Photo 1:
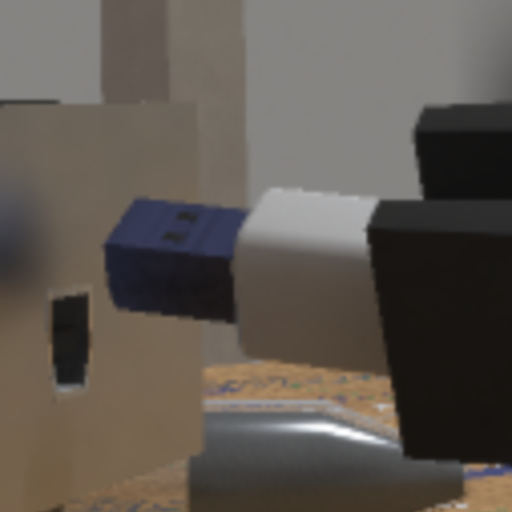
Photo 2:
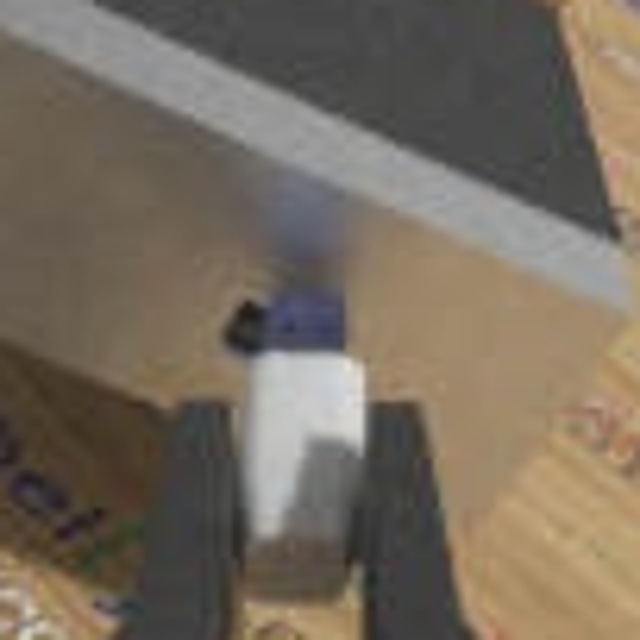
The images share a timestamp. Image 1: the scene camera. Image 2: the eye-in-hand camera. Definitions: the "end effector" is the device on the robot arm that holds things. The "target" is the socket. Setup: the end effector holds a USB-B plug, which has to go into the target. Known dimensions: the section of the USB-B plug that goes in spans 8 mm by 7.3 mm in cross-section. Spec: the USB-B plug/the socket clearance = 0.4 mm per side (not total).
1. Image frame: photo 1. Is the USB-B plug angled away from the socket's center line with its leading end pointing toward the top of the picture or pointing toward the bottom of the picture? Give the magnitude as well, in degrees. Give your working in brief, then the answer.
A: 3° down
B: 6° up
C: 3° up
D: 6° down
Leading end at [121, 256]
20 mm back along its center line: [345, 282]
If it were straight, that would be at [344, 258]
The difference has a component of 24.5 px toward the bottom of the picture
At about 11.97 px/mm, that's 24.5 / 11.97 = 2.0 mm
Its rear end leans asin(2.0 / 20) = 6° that way, so its leading end points toward the top of the picture
So: B

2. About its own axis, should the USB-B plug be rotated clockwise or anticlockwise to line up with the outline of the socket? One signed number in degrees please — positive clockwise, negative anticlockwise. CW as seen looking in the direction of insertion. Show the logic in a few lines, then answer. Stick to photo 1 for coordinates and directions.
Across its leading end, its midline runs from [118, 219] to [124, 292]
Matched to the socket, that would run from [124, 214] to [117, 298]
So it's rolled about 27° anticlockwise
So: 27

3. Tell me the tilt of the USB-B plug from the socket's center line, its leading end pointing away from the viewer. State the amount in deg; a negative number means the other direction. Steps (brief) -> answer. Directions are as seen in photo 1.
Leading end at [121, 256]
20 mm back along its center line: [345, 282]
If it were straight, that would be at [344, 258]
The difference has a component of 2.4 px away from the viewer
At about 3.41 px/mm, that's 2.4 / 3.41 = 0.7 mm
Its rear end leans asin(0.7 / 20) = 2° that way, so its leading end points toward the viewer
So: -2

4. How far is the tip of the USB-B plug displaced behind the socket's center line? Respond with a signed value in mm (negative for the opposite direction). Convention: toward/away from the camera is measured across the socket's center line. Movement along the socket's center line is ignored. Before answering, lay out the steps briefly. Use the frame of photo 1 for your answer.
Photo 1: leading end at [121, 256], socket at [70, 342]
Photo 2: leading end at [307, 317], socket at [263, 339]
Let g be the gap along the axis, d the offset away from photo 1's camera, and s the offset downward in photo 1
s ≈ -7.5 mm
In photo 1 it looks 4.2 mm out along the axis: 0.93 g + 0.38 d + 0.01 s = 4.2
In photo 2 it looks 4.4 mm across the axis (right is positive): 0.87 d - 0.49 s = 4.4
Solving: g = 4.3 mm, d = 0.8 mm
So: 0.8

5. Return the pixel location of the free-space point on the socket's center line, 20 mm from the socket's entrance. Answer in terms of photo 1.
[292, 347]

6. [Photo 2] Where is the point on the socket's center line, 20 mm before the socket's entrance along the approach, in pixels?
[258, 458]

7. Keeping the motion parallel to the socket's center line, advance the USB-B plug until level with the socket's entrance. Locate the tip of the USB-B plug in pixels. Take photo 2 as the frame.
[307, 294]

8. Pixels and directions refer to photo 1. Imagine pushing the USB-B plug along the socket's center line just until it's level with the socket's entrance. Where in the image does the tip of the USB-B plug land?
[75, 255]
